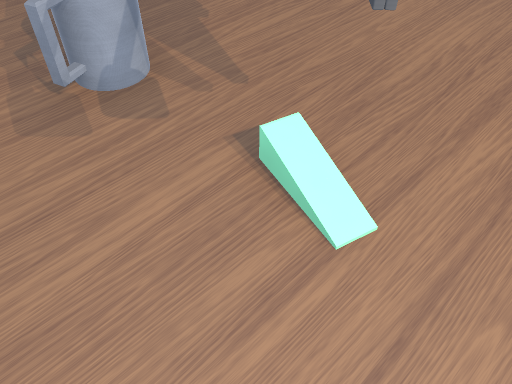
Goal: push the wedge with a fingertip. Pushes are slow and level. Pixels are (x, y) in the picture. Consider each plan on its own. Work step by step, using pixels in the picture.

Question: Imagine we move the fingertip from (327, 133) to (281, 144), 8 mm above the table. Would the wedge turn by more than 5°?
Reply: Center of mass: (304, 168)
Looking along the push, its line passes 33 mm right of the center of mass.
Pushing on the right turns it counterclockwise.
Answer: Yes.

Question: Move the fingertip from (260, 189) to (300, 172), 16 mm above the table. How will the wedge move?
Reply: Center of mass: (304, 168)
Looking along the push, its line passes 7 mm right of the center of mass.
Pushing on the right turns it counterclockwise.
Answer: It slides, and turns counterclockwise by about 15° (seen from above).

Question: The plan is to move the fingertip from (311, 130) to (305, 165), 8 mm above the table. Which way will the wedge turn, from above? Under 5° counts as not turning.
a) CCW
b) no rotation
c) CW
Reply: Center of mass: (304, 168)
The line of the push goes through the center of mass.
The fingertip meets that side 49° from head-on, so it slides along it, and the force ends up right of the center of mass.
That turns it counterclockwise.
Answer: a

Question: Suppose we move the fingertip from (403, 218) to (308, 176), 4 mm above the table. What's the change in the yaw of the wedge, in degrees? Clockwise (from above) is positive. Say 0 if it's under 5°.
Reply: Center of mass: (304, 168)
Looking along the push, its line passes 1 mm right of the center of mass.
The fingertip meets that side 63° from head-on, so it slides along it, and the force ends up left of the center of mass.
That turns it clockwise.
Answer: 28

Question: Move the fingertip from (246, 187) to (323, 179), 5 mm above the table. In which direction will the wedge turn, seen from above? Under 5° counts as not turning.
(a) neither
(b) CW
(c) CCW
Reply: Center of mass: (304, 168)
Looking along the push, its line passes 8 mm right of the center of mass.
Pushing on the right turns it counterclockwise.
Answer: c

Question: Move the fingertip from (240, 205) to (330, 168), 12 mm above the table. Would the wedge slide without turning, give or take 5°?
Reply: Center of mass: (304, 168)
Looking along the push, its line passes 10 mm right of the center of mass.
Pushing on the right turns it counterclockwise.
Answer: No.

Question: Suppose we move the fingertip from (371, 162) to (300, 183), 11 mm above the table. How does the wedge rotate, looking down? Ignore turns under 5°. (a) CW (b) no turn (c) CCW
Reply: Center of mass: (304, 168)
Looking along the push, its line passes 13 mm left of the center of mass.
Pushing on the left turns it clockwise.
Answer: a

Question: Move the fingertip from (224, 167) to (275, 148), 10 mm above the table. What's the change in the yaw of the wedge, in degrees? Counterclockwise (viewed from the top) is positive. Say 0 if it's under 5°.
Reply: Center of mass: (304, 168)
Looking along the push, its line passes 30 mm left of the center of mass.
Pushing on the left turns it clockwise.
Answer: -20
